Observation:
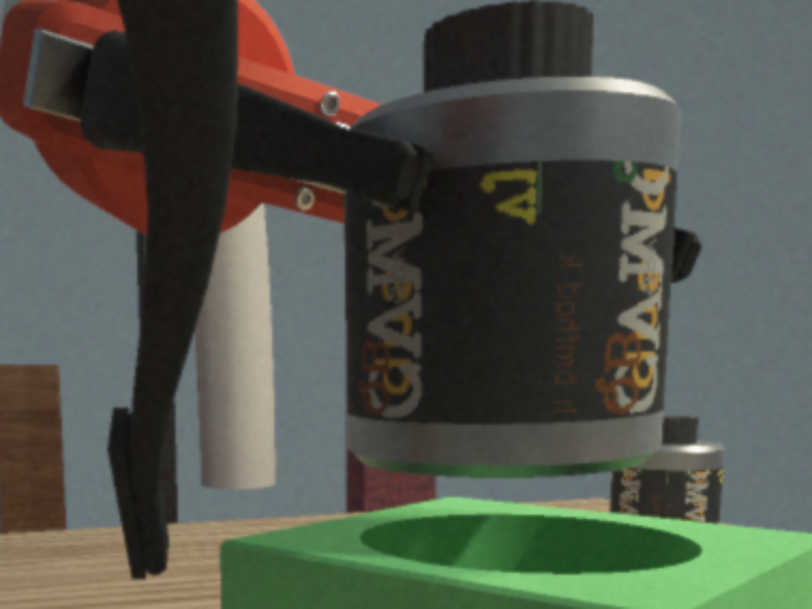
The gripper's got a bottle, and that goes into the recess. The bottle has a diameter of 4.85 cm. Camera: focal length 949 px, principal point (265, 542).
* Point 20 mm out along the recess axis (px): (528, 411)
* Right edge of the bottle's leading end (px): (644, 456)
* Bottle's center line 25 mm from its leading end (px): (501, 297)
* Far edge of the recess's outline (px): (522, 514)
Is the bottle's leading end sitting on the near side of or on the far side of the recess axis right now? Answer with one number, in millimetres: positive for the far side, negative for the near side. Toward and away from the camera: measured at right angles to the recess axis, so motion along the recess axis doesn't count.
4.0
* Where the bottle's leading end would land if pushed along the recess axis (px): (495, 533)
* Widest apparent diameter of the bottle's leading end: 285 px
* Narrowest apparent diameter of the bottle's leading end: 38 px
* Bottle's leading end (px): (498, 456)
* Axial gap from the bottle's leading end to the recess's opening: 12.6 mm
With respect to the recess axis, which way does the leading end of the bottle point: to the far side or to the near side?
Far side
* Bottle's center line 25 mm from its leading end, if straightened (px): (503, 297)
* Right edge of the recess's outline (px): (699, 545)
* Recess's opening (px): (523, 539)
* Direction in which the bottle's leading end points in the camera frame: [0.03, 0.98, 0.22]
